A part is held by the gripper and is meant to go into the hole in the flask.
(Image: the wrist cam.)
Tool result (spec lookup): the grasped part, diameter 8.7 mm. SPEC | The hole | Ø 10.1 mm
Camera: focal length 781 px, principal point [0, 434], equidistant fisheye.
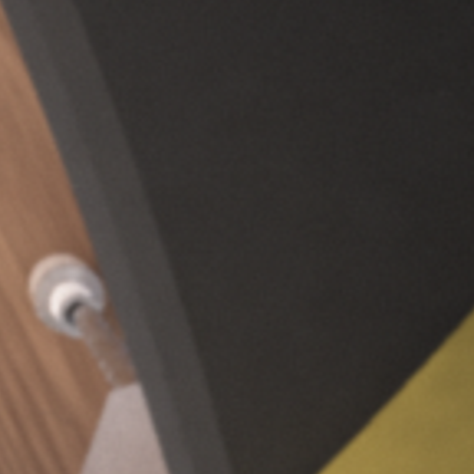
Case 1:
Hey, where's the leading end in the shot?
[86, 317]
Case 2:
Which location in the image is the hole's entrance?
[79, 315]
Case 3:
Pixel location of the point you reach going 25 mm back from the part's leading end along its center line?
[95, 330]
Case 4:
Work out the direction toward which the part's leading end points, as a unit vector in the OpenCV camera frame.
[-0.01, -0.31, 0.95]
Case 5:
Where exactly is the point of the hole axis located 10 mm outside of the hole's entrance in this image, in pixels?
[82, 320]
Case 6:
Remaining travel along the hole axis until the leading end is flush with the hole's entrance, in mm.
Hard to tell from nearly end-on: roughly 3 to 32 mm. A look from the side would settle it.
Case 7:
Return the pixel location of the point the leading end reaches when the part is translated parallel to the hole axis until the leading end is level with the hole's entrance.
[83, 312]
